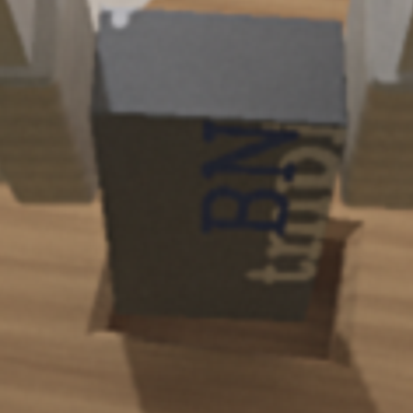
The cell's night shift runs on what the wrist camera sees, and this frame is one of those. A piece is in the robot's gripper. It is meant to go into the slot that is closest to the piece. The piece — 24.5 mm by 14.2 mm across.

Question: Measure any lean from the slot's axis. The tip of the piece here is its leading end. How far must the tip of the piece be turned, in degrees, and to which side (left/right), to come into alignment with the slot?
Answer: 2 degrees, right
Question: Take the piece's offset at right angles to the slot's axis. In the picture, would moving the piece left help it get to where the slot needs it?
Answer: No
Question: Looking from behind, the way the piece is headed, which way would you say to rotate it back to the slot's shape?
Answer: Clockwise.
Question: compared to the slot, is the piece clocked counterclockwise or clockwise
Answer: counterclockwise
